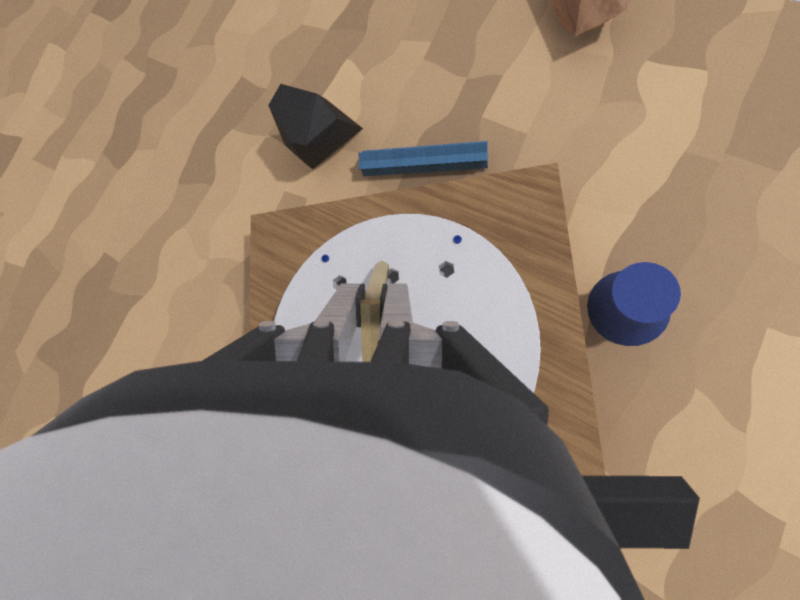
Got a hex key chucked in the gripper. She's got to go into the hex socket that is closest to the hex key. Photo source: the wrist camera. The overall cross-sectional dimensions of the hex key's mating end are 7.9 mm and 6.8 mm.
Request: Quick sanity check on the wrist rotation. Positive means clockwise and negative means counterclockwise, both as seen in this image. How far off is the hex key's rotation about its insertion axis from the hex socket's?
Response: 7°
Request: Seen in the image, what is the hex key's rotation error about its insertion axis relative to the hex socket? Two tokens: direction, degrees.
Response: clockwise 7
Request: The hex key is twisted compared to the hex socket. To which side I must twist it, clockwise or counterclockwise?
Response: Counterclockwise
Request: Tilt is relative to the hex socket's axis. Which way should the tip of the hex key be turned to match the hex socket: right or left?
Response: Right
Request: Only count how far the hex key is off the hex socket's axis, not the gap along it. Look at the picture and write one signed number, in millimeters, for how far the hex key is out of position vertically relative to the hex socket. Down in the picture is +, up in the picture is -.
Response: -3.8 mm
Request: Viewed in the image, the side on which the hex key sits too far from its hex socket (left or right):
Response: Left
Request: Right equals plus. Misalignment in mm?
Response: -3.9 mm
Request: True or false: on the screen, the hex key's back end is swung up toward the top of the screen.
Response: False
